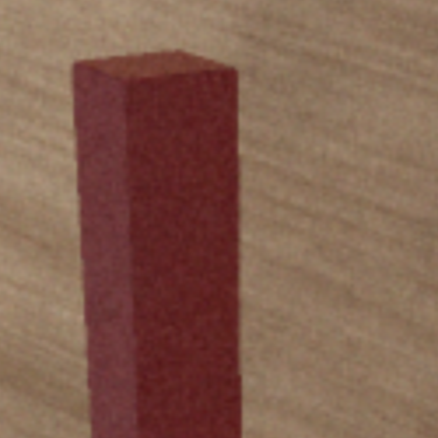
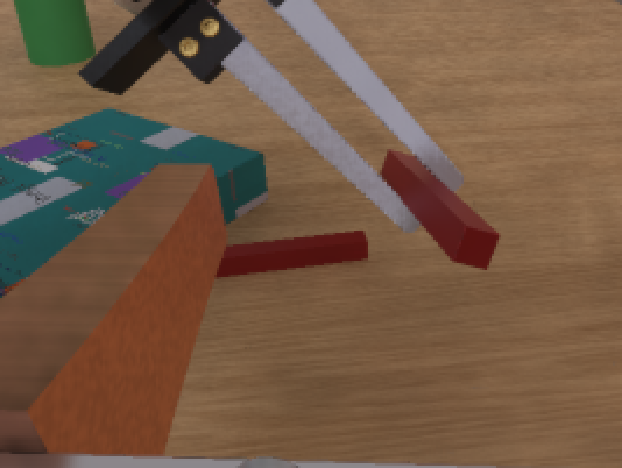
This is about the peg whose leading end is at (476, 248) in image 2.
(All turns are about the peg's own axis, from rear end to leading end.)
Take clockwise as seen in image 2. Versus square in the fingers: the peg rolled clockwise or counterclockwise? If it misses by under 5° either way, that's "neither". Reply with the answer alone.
Counterclockwise
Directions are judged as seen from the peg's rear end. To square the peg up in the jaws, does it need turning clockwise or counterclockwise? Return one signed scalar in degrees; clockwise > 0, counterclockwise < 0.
-28.2
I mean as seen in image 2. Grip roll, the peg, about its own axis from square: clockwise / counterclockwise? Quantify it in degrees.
Counterclockwise, 28.2°
